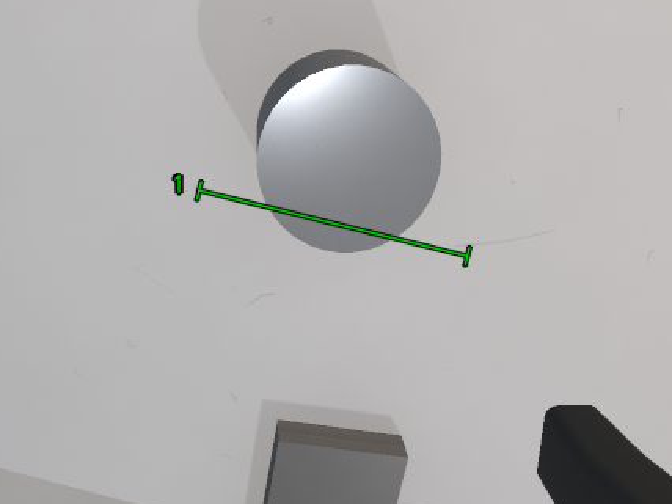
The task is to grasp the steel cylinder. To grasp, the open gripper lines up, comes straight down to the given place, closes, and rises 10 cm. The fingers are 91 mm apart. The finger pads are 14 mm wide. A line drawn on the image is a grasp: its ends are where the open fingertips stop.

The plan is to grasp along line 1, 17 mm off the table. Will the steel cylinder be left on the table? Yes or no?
Yes
